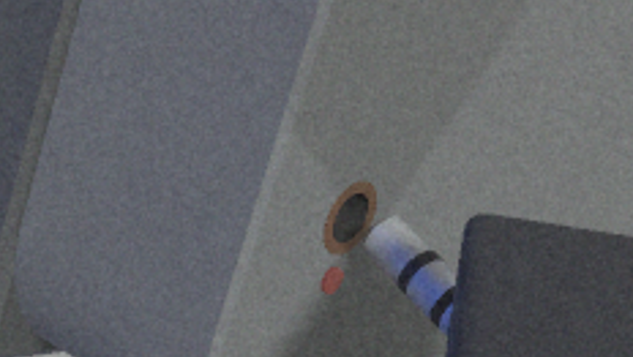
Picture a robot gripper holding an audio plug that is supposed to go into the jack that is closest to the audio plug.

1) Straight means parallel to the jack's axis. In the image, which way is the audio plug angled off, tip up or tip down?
Tip up
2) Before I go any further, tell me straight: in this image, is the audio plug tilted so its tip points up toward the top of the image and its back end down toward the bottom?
Yes
